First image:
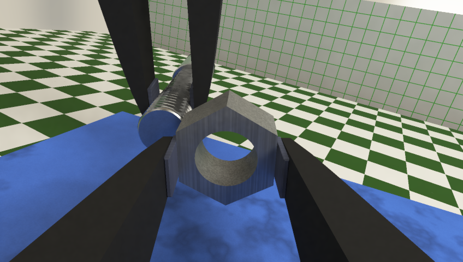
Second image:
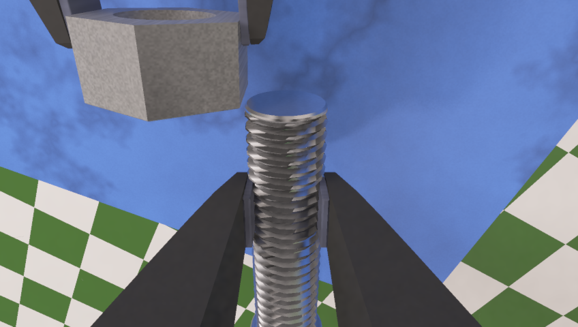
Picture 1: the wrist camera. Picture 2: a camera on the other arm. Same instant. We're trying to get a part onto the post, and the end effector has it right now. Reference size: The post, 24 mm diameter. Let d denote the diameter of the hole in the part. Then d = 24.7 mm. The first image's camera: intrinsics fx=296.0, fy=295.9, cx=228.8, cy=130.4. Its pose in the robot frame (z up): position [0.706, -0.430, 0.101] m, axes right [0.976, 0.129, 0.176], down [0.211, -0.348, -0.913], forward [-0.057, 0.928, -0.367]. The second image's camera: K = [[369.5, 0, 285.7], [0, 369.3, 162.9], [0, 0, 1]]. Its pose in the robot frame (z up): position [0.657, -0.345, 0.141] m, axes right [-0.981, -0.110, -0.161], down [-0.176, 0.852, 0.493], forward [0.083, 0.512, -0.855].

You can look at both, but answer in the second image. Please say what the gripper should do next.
Swing the part's back end 2 degrees to the left, pivoting on its leading end. Move the part 30.3 mm to the right and 5.4 mm toward the viewer. Then push it straight on.
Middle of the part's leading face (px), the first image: (228, 137)
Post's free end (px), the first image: (162, 132)
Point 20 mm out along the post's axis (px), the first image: (150, 152)
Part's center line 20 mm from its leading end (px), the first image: (226, 159)
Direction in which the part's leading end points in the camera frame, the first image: [0.05, -0.42, 0.91]
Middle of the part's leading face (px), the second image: (174, 93)
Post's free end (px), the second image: (286, 102)
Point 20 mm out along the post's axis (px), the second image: (286, 25)
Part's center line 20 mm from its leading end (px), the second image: (166, 16)
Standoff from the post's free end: 2.2 mm
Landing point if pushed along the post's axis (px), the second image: (175, 101)
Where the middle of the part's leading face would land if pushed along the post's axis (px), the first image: (229, 135)
